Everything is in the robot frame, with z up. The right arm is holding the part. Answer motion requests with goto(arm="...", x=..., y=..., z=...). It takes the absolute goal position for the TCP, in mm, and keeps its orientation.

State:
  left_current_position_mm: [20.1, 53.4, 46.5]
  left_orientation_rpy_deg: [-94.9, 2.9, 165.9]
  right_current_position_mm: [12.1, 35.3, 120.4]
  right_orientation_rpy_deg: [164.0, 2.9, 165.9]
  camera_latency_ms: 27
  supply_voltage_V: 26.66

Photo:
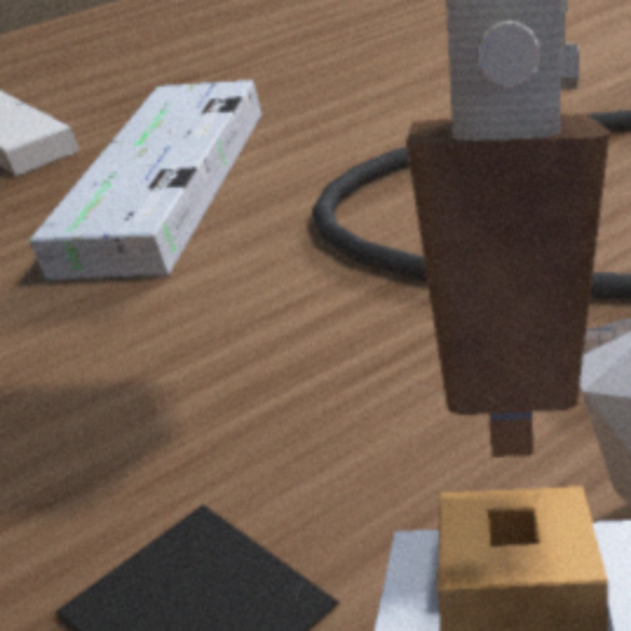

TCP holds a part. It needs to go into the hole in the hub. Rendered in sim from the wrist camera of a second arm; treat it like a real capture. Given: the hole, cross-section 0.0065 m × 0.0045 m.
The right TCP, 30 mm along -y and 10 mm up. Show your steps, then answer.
Now at [12.1, 35.3, 120.4]
Move by [0.0, -30.0, 10.0]
x: 12.1 + 0.0 = 12.1
y: 35.3 - 30.0 = 5.3
z: 120.4 + 10.0 = 130.4
Answer: goto(arm="right", x=12.1, y=5.3, z=130.4)
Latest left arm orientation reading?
[-94.9, 2.9, 165.9]
